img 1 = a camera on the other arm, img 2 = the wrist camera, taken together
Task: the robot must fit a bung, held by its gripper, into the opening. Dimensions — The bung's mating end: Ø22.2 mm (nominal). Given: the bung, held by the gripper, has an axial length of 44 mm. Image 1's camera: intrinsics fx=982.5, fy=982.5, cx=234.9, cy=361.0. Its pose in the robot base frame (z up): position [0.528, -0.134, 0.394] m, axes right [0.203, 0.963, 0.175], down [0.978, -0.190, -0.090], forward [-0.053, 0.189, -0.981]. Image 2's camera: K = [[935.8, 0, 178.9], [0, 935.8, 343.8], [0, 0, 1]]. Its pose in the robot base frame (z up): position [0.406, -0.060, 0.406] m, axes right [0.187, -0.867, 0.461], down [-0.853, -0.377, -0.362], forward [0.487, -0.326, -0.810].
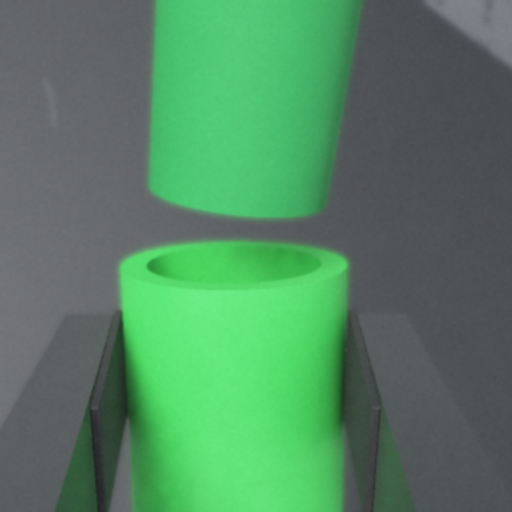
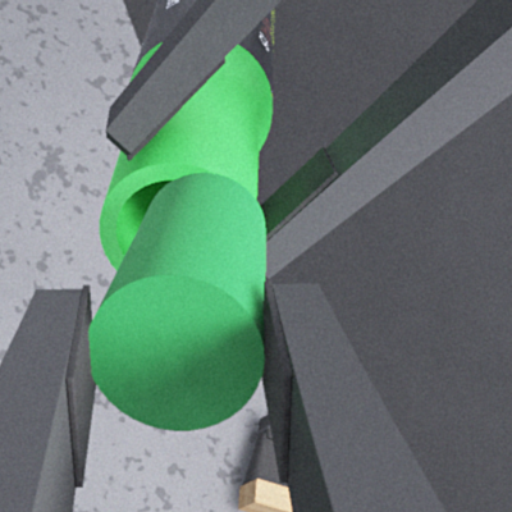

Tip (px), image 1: (237, 193)
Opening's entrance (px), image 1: (233, 263)
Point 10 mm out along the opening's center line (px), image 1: (232, 185)
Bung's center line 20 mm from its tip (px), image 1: (257, 12)
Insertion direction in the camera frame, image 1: [0.01, 0.95, 0.31]
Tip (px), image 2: (205, 230)
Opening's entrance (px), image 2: (176, 234)
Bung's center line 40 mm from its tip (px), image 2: (178, 340)
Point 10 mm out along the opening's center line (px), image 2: (171, 262)
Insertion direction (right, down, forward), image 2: [0.09, -0.60, 0.79]
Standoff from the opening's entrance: 10.3 mm
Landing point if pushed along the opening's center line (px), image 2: (208, 201)
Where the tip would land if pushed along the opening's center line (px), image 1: (238, 279)
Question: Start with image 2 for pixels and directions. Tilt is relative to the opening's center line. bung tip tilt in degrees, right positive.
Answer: 3
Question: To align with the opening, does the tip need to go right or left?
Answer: Left
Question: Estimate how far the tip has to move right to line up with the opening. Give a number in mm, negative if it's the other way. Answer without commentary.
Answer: -5.0
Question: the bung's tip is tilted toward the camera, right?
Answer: no
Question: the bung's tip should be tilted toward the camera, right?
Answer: yes
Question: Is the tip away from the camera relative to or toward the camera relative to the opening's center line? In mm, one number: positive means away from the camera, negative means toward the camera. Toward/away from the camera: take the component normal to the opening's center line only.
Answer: -7.8
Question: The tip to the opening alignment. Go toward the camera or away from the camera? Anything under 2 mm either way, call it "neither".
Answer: Away
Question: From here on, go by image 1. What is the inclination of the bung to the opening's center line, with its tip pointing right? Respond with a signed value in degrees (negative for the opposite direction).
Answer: -7
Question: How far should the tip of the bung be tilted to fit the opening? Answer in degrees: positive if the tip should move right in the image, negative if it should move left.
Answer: +7°
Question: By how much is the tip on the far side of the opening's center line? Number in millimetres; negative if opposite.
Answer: -9.3
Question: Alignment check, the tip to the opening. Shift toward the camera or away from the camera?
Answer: Away
